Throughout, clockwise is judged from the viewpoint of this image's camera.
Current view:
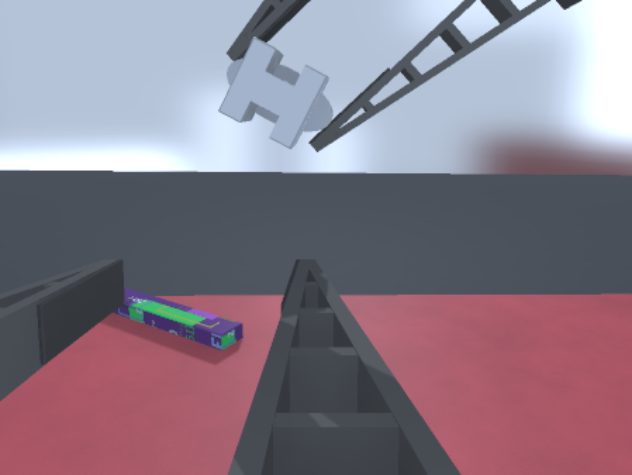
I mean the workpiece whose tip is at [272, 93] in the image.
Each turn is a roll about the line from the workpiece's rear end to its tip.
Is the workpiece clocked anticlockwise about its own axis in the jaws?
yes

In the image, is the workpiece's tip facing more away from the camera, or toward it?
toward
